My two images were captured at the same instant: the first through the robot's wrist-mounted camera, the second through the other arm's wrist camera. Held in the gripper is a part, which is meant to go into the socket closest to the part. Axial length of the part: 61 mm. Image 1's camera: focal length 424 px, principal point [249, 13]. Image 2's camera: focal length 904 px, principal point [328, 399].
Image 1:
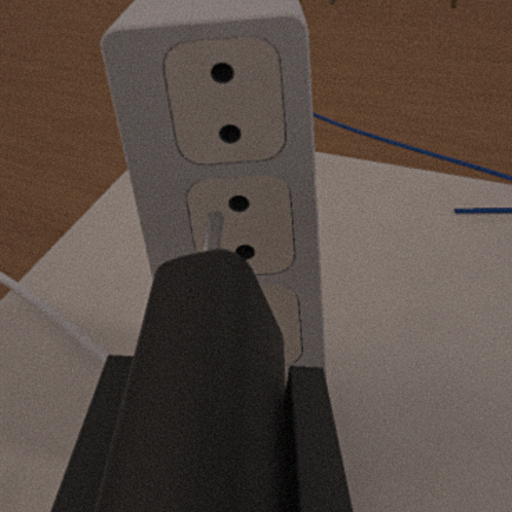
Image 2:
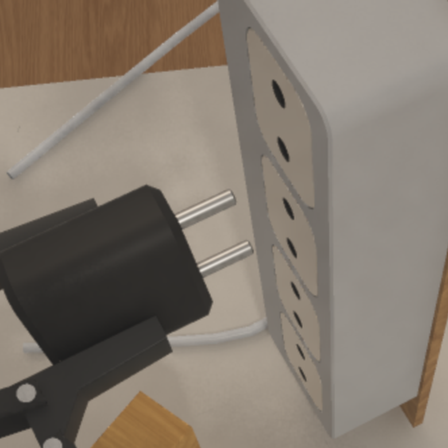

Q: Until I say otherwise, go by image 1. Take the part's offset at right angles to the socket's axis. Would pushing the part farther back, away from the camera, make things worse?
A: No

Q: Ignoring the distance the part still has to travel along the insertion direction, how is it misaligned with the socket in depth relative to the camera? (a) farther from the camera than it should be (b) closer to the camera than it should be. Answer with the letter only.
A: b

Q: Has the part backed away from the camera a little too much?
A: No

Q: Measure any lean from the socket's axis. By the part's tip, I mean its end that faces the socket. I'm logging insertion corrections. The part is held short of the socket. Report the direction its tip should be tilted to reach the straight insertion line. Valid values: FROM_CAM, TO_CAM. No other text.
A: FROM_CAM

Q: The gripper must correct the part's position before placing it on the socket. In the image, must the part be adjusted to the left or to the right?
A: To the right

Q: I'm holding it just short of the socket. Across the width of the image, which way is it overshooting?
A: To the left.

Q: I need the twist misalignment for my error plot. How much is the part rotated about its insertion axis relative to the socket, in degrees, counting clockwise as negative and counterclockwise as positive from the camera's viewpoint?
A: 12.9°

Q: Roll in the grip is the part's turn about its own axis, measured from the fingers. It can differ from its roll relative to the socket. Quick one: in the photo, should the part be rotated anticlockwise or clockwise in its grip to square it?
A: It should be rotated clockwise in its grip.

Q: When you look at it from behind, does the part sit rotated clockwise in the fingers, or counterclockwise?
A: counterclockwise
